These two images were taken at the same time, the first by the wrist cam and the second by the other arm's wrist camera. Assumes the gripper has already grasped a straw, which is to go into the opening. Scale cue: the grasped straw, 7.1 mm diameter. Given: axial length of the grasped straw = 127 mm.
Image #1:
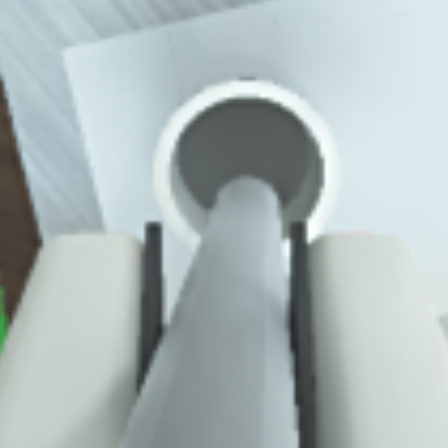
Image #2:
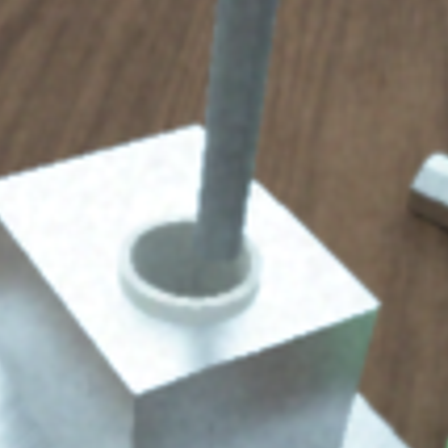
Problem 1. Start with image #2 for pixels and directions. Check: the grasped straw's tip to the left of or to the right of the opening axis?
Right
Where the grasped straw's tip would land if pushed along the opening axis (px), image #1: (246, 208)
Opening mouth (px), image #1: (246, 173)
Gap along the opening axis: 1.5 mm
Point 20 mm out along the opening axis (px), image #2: (203, 132)
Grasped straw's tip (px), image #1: (247, 209)
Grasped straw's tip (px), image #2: (217, 245)
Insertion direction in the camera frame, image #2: [-0.05, 0.66, 0.75]

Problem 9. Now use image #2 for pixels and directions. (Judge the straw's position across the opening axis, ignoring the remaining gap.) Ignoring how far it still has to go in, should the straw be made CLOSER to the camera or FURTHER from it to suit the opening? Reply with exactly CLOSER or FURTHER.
CLOSER

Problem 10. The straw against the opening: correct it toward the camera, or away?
toward the camera
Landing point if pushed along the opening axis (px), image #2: (216, 254)
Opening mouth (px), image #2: (190, 258)
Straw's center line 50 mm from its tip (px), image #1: (238, 268)
